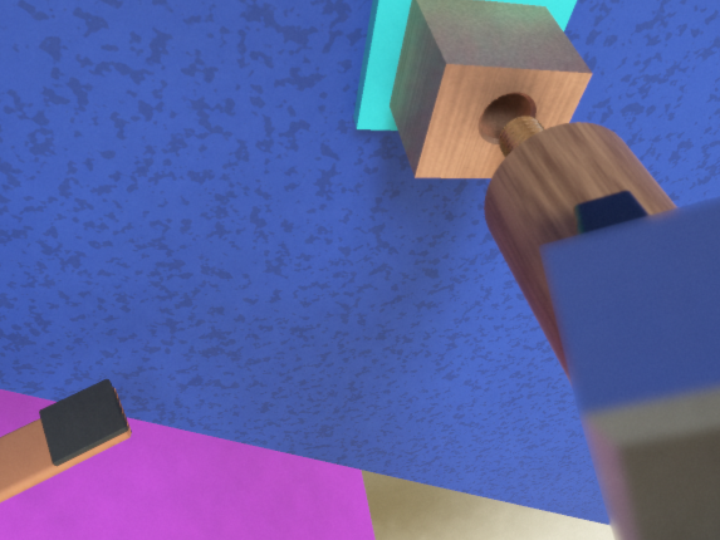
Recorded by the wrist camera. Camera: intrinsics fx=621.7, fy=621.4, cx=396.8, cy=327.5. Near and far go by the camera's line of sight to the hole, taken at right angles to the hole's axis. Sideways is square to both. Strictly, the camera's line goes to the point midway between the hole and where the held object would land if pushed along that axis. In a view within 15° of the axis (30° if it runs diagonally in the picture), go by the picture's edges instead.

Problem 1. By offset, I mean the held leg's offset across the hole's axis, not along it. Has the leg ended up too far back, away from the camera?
Yes
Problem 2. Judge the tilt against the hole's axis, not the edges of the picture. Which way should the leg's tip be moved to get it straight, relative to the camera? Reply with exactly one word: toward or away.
toward
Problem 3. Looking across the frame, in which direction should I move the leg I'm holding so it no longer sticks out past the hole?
To the left.
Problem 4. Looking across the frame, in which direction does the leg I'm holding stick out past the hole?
To the right.
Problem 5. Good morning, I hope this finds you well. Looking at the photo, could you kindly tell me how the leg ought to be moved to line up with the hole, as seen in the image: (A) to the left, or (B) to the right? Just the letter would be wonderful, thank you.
A
